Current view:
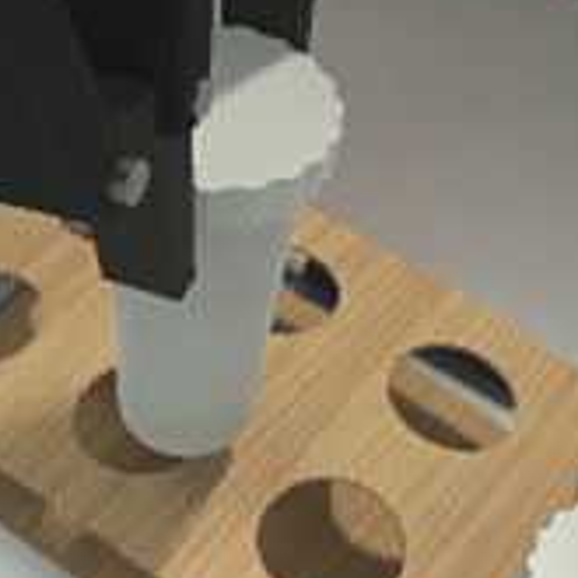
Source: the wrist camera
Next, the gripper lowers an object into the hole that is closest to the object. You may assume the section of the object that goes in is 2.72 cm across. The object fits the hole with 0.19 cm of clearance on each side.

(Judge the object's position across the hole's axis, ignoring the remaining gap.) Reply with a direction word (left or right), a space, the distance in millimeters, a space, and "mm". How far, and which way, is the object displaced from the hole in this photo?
right 9.2 mm
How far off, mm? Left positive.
-9.2 mm
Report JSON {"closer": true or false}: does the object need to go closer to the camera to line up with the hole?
{"closer": false}
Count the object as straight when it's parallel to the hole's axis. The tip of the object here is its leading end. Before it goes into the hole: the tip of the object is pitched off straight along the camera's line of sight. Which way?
Away from the lens
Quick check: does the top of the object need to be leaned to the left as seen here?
Yes.
